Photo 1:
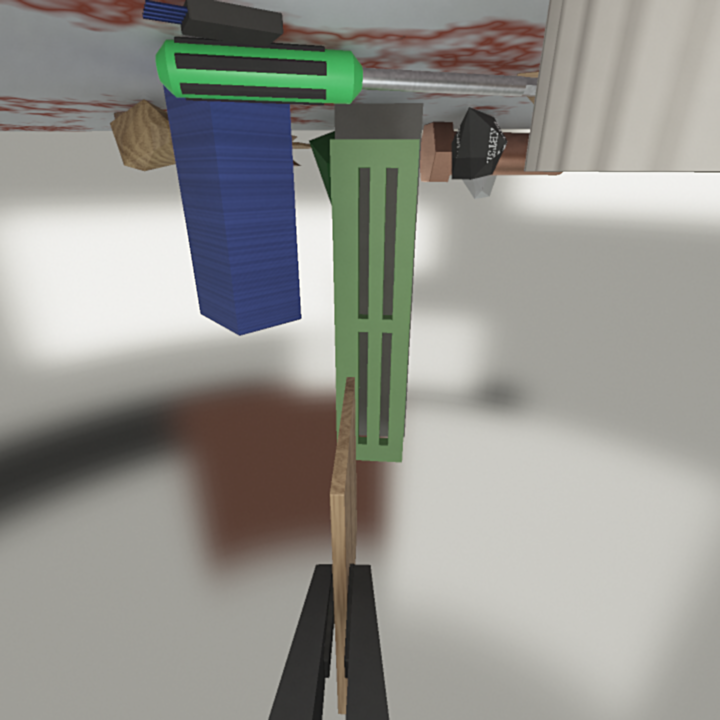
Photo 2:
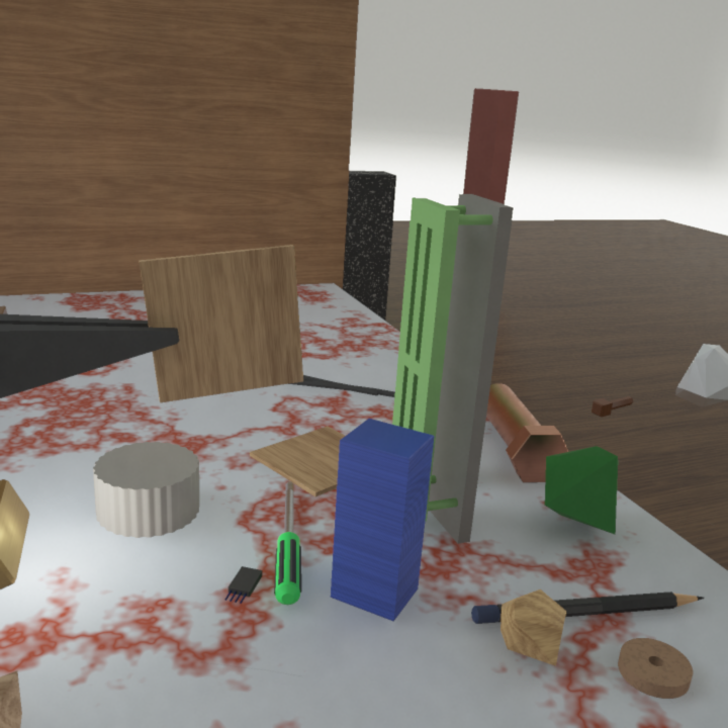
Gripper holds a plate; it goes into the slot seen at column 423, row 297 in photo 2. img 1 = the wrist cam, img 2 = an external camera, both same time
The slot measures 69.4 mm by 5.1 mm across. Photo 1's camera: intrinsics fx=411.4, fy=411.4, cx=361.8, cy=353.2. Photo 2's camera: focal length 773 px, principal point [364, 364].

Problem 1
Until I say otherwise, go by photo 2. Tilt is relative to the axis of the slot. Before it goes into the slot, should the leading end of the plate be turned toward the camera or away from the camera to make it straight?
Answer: away

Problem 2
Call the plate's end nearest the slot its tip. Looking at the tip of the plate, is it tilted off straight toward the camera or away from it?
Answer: Toward

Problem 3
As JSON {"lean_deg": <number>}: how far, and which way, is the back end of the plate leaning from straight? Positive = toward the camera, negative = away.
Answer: {"lean_deg": -6}

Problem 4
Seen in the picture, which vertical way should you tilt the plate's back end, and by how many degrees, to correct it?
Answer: Up, 5°

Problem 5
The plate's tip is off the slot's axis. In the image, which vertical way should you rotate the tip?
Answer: Down

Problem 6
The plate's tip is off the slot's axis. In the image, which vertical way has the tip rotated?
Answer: Up

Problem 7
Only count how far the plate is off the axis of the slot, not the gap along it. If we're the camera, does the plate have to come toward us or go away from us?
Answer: toward us

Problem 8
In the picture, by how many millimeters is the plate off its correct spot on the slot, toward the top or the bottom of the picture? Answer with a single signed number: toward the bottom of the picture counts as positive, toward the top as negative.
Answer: +6.0 mm

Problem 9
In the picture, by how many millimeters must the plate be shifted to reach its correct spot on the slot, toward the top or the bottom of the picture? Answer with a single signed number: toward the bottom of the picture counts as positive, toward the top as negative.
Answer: -6.0 mm
